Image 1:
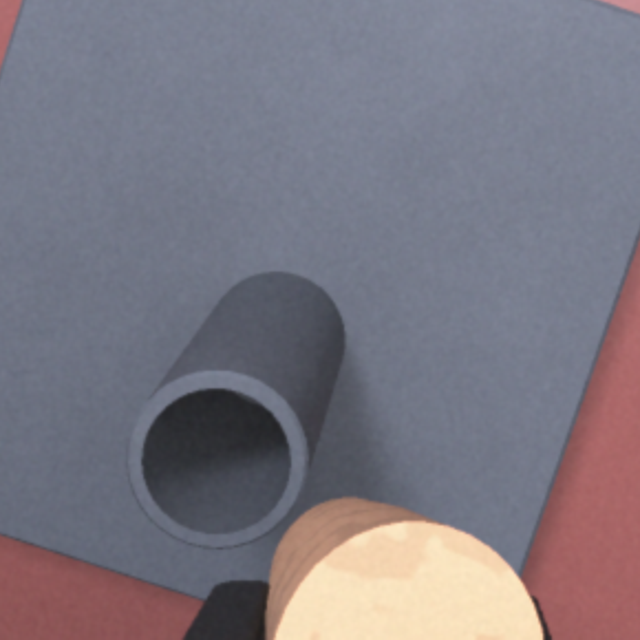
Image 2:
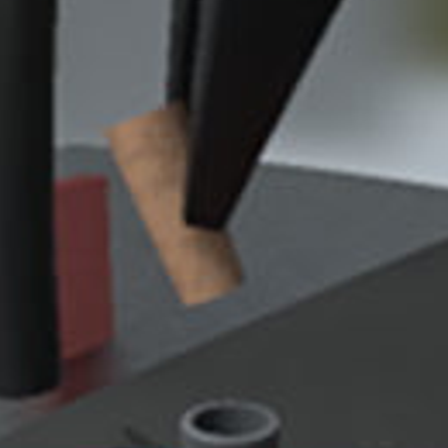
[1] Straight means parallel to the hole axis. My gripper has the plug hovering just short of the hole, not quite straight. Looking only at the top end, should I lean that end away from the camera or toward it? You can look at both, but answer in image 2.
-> Toward the camera.

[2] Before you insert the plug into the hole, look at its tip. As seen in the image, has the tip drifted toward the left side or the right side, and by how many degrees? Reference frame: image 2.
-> The right side, 21.3 degrees

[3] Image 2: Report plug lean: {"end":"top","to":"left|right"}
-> {"end":"top","to":"left"}

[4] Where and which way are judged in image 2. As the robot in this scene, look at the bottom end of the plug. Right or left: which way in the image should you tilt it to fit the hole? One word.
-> left

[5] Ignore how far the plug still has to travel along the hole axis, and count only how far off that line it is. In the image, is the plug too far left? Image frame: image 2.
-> Yes

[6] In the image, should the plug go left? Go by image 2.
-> No

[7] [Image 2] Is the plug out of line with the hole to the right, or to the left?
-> left

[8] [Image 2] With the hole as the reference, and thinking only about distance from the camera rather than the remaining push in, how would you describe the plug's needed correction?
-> Closer to the camera

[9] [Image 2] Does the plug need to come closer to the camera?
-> Yes.
